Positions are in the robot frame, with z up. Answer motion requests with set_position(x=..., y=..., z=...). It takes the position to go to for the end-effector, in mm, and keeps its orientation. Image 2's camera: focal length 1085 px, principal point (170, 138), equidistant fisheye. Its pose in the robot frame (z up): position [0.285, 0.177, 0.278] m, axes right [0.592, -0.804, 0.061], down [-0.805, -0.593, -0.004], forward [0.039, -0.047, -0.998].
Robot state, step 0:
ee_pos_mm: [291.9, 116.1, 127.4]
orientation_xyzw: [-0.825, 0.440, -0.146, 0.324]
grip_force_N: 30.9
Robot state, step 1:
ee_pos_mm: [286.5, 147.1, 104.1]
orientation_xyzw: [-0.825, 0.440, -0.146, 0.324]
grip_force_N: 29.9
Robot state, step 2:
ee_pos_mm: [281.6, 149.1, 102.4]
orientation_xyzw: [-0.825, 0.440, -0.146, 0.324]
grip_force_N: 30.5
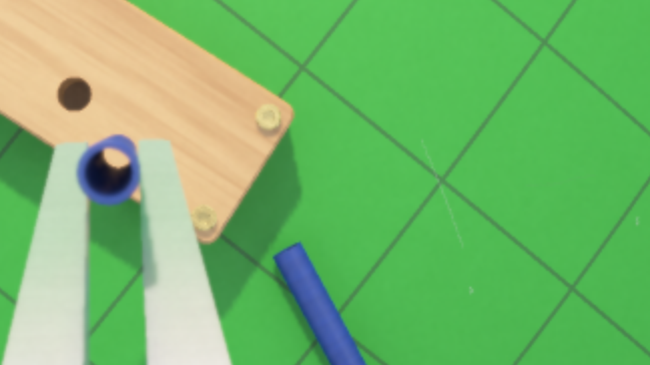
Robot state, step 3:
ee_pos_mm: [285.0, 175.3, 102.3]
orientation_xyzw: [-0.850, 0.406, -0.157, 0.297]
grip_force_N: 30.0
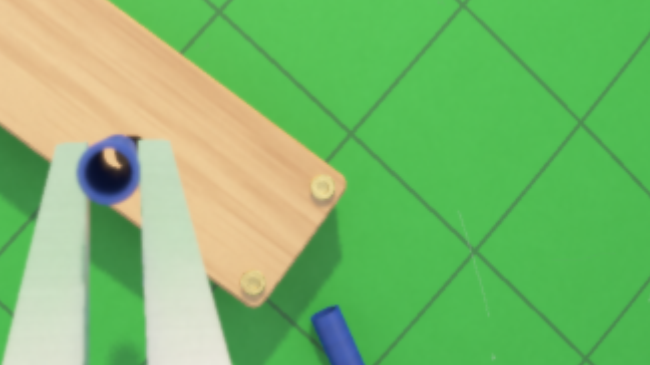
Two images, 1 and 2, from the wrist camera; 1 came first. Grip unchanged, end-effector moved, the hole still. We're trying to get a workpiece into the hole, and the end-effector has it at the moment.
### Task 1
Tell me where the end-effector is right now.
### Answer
[285.0, 175.3, 102.3]

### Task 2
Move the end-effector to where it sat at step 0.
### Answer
set_position(x=291.9, y=116.1, z=127.4)

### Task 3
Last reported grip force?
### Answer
30.0 N

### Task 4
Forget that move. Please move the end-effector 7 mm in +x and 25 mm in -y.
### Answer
set_position(x=292.0, y=150.3, z=102.3)
